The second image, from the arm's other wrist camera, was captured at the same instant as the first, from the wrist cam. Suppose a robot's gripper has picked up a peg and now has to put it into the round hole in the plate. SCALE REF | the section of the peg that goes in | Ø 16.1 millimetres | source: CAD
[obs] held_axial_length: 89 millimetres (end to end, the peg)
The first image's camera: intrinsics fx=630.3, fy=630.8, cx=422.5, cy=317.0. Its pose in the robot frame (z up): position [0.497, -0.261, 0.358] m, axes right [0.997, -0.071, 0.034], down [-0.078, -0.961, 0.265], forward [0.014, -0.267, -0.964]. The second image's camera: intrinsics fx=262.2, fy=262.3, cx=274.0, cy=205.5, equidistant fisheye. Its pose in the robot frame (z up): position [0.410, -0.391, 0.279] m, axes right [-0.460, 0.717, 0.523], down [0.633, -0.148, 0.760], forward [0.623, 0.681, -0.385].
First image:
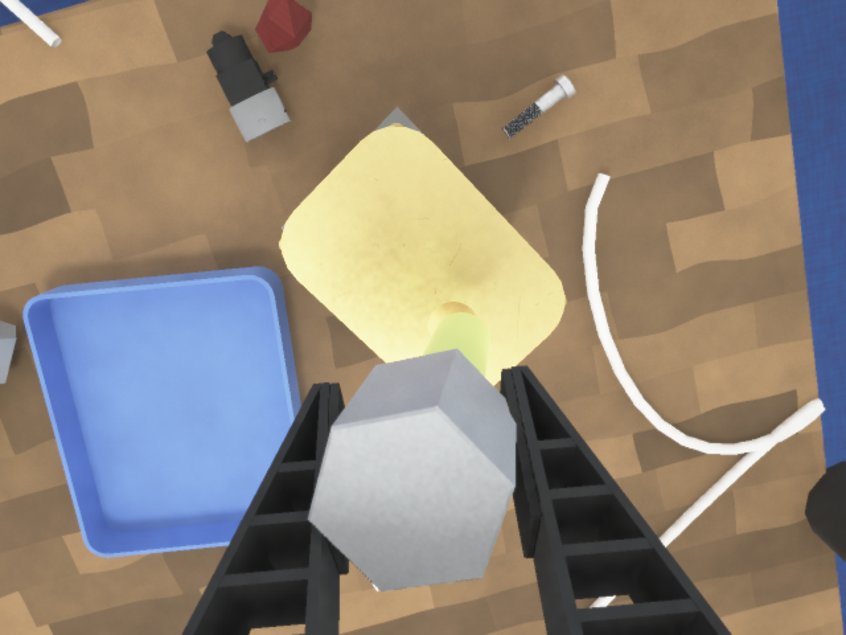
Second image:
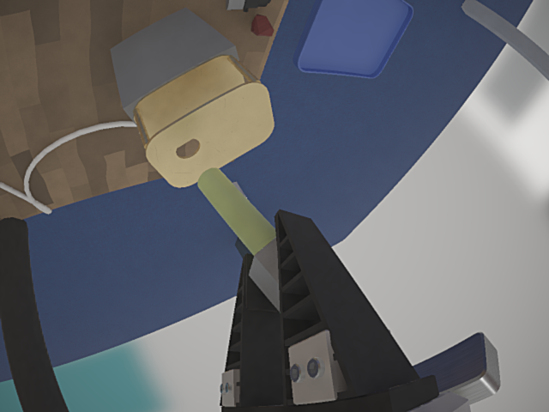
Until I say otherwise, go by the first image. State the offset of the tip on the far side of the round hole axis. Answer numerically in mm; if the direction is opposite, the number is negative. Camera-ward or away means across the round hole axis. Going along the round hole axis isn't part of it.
-3.5
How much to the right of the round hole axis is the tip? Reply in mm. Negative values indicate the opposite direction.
1.3
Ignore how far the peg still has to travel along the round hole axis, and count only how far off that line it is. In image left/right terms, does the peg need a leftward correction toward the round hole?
Yes
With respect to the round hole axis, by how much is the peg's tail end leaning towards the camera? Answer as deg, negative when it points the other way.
5
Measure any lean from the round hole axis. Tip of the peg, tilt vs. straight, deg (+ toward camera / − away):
-5°
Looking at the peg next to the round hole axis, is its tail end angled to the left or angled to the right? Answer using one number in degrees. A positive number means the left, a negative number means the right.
9
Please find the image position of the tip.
[461, 340]
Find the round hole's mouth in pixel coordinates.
[453, 326]
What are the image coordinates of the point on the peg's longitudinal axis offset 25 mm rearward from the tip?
[452, 368]
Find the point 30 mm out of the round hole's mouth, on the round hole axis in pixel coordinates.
[461, 356]
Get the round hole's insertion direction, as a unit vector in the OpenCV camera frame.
[-0.03, -0.26, 0.96]
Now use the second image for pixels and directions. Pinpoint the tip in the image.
[209, 179]
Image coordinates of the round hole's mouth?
[188, 148]
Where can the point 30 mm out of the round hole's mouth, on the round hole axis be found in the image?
[206, 183]
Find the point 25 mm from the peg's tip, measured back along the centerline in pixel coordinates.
[233, 206]
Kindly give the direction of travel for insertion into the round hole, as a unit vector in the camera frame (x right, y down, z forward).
[-0.52, -0.76, 0.39]
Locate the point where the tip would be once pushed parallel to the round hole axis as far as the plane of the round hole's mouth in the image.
[193, 149]
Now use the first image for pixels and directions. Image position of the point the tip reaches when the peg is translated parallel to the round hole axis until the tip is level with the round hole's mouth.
[454, 315]
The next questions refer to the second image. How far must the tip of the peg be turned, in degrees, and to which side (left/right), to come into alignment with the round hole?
8 degrees, right
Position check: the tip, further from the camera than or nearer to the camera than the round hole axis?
further
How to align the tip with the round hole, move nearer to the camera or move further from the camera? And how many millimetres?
2.7 mm nearer
